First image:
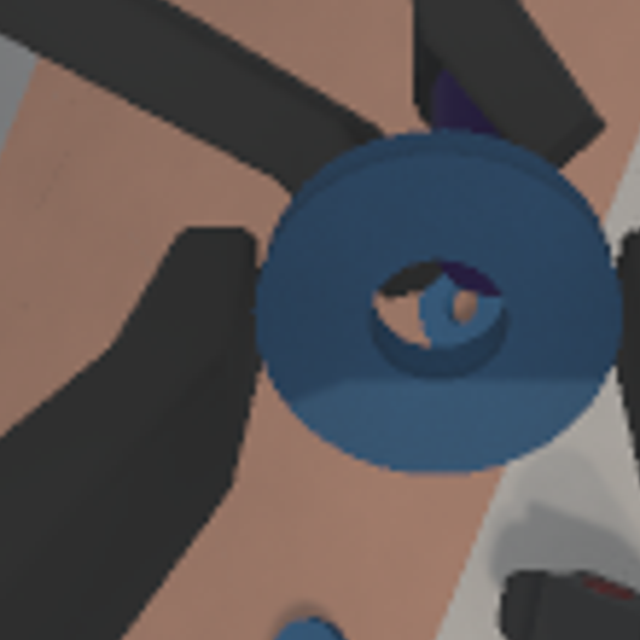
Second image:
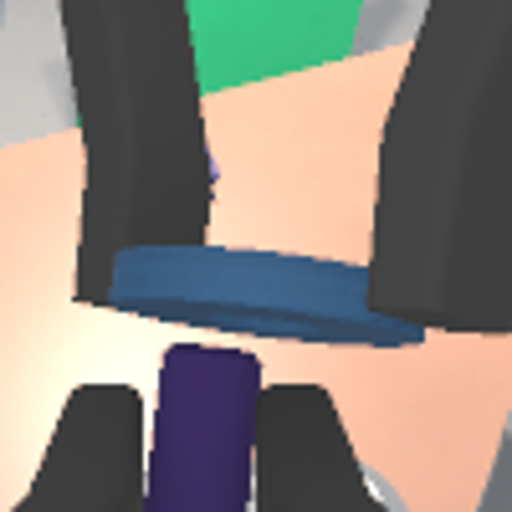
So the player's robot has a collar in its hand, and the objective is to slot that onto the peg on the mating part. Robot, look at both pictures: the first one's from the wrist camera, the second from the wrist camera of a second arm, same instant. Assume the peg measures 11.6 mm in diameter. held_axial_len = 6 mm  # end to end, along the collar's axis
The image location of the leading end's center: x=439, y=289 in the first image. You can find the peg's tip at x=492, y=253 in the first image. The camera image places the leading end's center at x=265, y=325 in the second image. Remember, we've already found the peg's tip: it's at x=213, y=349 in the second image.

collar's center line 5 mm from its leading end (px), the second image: x=269, y=280
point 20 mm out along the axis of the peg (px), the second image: x=231, y=179
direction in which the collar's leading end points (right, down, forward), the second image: [-0.12, 0.95, -0.29]
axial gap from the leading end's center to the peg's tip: 3.1 mm
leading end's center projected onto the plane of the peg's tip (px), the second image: x=262, y=353
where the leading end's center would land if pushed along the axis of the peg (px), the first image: x=438, y=272
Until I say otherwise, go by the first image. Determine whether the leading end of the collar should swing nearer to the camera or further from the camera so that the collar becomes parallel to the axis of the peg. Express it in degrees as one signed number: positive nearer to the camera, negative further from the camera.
0.4
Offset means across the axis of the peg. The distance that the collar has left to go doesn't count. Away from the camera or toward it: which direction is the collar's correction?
Toward the camera.
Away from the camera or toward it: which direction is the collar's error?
Away from the camera.
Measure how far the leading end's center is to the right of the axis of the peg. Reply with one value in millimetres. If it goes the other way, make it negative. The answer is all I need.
-5.6
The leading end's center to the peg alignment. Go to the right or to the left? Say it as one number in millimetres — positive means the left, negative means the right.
-5.6
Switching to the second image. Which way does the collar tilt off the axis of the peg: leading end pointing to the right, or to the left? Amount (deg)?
left, 0.5°
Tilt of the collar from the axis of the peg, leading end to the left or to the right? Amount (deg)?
left, 0.5°
